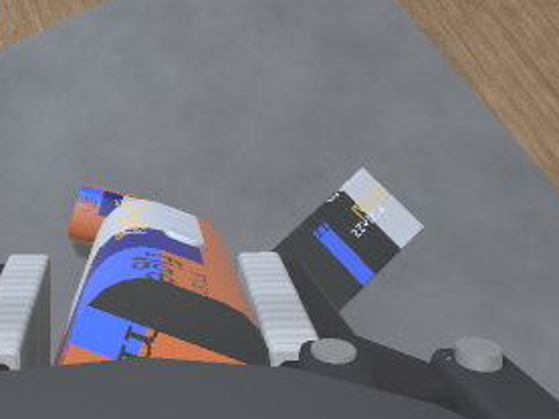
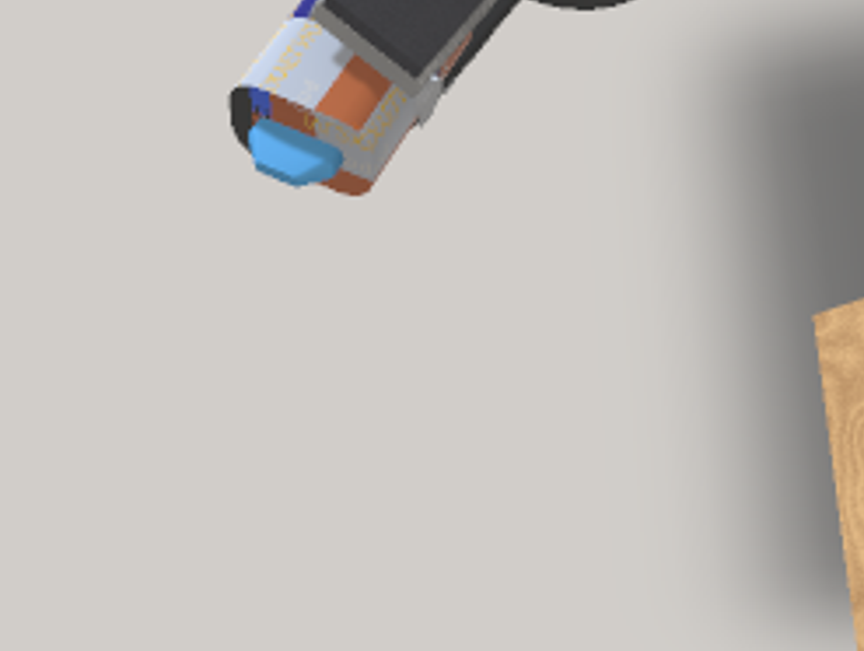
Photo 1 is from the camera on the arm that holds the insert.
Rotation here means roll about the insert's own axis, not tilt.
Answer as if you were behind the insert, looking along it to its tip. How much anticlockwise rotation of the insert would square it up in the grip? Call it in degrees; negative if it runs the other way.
20
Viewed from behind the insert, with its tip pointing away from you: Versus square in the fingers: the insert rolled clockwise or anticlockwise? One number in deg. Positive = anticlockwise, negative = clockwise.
-20
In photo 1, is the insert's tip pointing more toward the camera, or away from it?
Away
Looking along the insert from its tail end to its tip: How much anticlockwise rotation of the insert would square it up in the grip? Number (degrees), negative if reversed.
20
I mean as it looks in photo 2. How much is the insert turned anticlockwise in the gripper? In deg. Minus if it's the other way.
20
